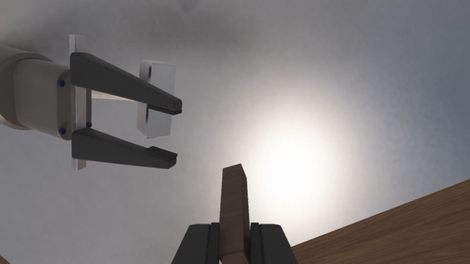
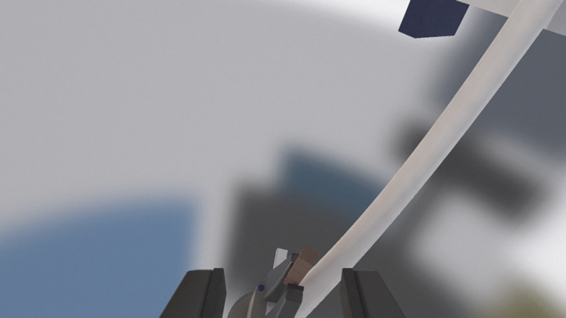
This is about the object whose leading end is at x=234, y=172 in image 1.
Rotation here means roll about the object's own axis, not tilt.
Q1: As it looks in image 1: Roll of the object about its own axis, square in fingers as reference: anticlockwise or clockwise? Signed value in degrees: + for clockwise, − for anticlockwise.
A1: -19
